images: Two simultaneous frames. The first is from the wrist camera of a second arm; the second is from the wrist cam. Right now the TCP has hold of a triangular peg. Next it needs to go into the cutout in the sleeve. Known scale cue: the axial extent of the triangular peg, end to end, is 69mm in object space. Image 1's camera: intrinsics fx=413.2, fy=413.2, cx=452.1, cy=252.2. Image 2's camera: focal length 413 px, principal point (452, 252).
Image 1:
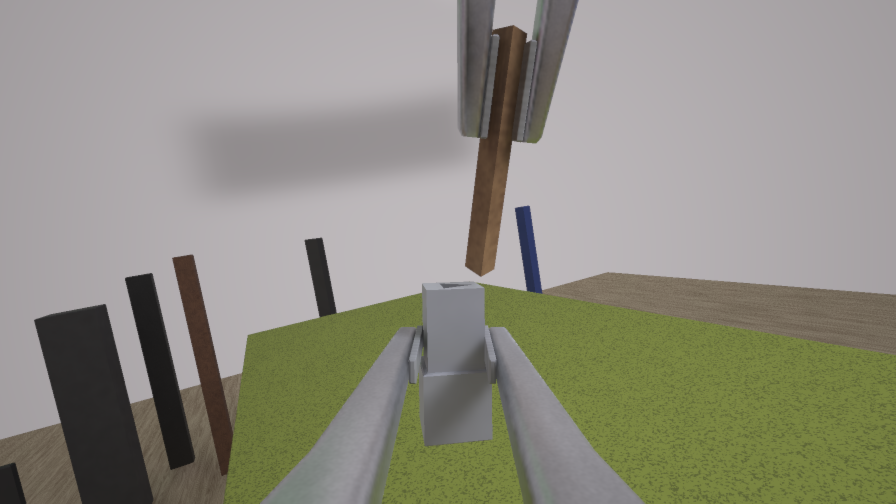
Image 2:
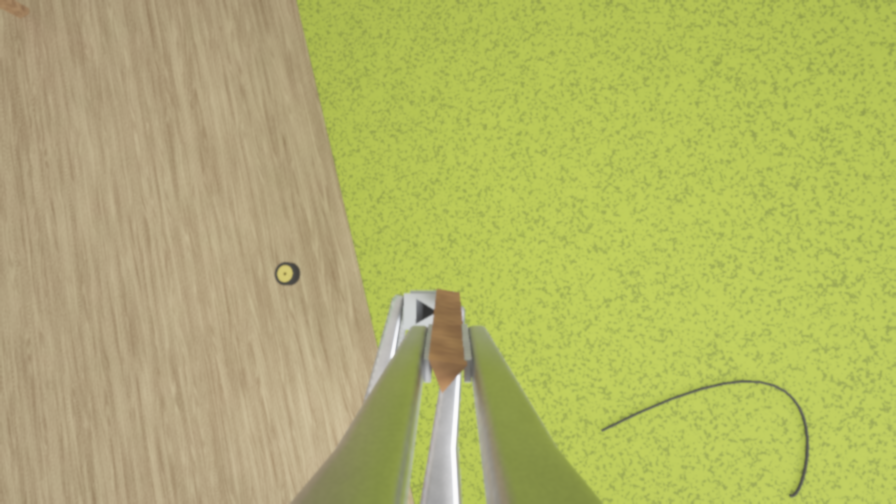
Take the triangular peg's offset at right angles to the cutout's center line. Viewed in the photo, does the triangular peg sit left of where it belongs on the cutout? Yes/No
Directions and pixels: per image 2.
No

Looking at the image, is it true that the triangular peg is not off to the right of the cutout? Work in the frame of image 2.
No

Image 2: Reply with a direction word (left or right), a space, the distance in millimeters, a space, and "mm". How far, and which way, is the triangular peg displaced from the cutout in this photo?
right 10.3 mm

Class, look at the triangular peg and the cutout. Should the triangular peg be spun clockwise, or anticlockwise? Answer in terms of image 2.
clockwise

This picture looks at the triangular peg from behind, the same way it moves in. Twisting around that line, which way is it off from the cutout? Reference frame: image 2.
Counterclockwise.

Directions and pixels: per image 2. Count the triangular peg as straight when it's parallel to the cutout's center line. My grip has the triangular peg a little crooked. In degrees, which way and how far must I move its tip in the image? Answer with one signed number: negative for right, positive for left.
-4°

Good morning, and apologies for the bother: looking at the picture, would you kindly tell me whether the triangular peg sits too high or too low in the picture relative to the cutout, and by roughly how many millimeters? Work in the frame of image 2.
Too high, by 6.1 mm

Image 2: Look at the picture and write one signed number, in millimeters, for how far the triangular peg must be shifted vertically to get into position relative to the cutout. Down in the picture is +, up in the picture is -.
+6.1 mm

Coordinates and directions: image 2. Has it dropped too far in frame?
No

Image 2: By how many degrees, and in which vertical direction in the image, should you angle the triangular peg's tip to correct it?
15° down

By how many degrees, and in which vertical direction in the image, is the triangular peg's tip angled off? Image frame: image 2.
15° up

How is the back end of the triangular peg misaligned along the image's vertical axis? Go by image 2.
Tilted down
